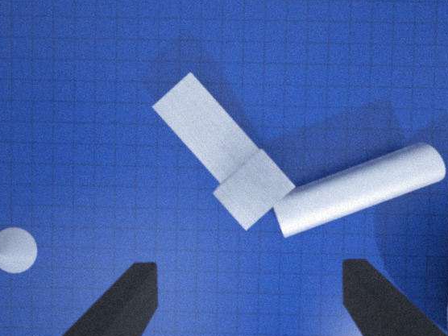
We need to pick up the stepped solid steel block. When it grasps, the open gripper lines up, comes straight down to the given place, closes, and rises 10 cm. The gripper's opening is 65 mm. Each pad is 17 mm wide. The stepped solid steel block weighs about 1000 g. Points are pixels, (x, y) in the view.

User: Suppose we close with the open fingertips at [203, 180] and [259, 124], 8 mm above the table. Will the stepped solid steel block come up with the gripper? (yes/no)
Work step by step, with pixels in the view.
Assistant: Way in: clear.
The fingers overlap it by 9 mm from their tips.
Width at the pads: 41 mm
Once gripped, the pads press on it head-on.
Weight: about 1000 g
Center of mass: [232, 158], 5 mm horizontally from the middle of where it's gripped
The pads can hold that.
Answer: yes
